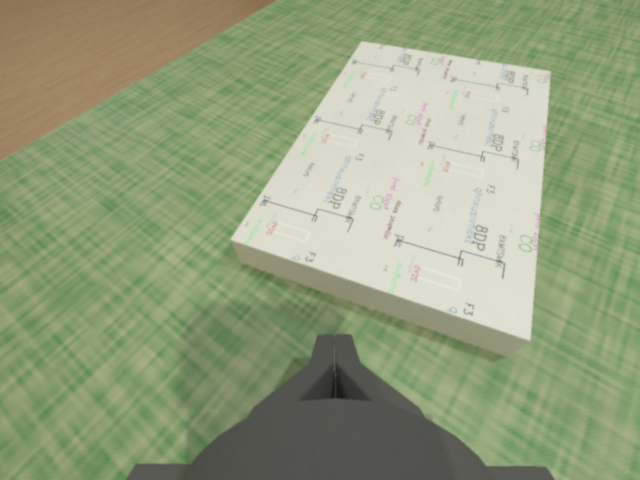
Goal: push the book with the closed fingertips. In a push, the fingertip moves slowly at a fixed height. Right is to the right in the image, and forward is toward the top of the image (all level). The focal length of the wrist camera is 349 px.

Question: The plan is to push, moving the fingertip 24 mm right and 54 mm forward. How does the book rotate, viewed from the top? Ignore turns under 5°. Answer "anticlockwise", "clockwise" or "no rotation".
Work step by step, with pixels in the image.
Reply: The push goes from (334, 356) to (379, 246).
In the image, it goes mostly up.
The center of mass is at (414, 155). Projected to the push's height, it's at (416, 148).
The push's line passes through the center of mass.
Pushing up, through the center of mass, slides it with almost no turn.
Answer: no rotation
